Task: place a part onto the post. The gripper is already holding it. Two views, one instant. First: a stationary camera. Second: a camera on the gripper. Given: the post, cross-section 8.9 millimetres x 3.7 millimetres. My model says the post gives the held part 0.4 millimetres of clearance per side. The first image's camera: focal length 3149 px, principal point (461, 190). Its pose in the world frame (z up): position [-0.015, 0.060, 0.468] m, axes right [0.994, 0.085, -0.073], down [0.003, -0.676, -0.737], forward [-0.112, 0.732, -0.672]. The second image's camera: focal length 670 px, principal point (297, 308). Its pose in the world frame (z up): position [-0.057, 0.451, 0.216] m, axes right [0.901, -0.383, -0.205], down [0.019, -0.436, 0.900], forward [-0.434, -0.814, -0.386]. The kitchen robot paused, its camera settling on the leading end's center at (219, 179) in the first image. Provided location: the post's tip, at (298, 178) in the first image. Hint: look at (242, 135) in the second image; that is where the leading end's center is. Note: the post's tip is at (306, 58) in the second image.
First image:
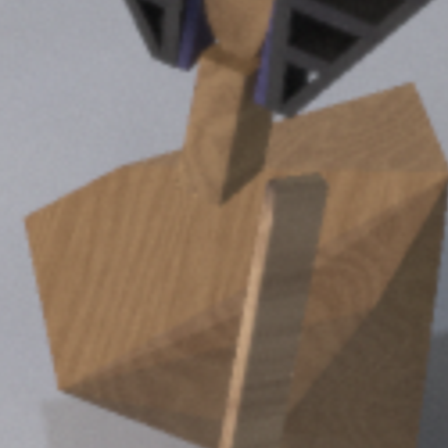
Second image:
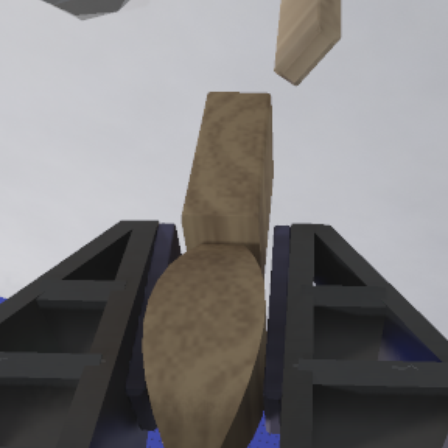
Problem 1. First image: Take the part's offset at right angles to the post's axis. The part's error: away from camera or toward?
Toward the camera.

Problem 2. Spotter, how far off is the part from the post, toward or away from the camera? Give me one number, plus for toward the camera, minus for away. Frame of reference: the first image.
+6.1 mm

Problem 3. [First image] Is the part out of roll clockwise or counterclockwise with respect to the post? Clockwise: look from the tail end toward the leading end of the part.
counterclockwise

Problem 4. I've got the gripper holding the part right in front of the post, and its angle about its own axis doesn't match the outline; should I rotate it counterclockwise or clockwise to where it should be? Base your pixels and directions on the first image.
Rotate it 37° clockwise.

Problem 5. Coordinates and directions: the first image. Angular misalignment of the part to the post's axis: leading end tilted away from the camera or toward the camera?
toward

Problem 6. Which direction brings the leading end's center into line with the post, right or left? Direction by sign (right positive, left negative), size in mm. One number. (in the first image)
+11.4

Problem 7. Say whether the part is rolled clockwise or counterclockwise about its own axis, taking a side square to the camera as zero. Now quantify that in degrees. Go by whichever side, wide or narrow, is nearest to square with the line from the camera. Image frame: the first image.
clockwise, 23°

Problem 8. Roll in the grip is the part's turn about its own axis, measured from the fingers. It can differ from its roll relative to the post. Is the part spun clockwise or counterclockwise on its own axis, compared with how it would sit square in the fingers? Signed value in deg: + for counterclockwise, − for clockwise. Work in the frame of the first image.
0

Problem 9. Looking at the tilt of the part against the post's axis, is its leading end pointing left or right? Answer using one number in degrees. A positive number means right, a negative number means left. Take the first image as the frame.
-1

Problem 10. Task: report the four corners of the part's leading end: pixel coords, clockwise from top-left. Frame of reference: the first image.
(174, 186), (217, 150), (264, 171), (221, 207)

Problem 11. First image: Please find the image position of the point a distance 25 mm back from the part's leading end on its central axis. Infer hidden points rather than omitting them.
(248, 32)

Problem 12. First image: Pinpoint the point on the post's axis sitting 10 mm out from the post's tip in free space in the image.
(309, 123)

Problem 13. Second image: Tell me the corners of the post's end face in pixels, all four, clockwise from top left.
(318, 28), (336, 41), (295, 86), (278, 75)

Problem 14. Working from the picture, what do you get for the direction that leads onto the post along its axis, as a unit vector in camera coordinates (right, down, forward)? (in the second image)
[0.04, -0.81, 0.59]

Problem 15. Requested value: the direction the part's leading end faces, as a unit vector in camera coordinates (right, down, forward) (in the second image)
[0.04, -0.77, 0.64]

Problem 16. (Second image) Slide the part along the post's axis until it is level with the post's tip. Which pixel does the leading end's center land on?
(243, 126)

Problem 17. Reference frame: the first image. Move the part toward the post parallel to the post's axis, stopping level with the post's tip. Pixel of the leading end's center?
(217, 189)

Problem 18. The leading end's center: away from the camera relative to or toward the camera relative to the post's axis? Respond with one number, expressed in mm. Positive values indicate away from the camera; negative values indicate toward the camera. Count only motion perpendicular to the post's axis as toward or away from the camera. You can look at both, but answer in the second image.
+10.9

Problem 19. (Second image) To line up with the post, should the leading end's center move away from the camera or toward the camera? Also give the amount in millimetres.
toward, 10.9 mm
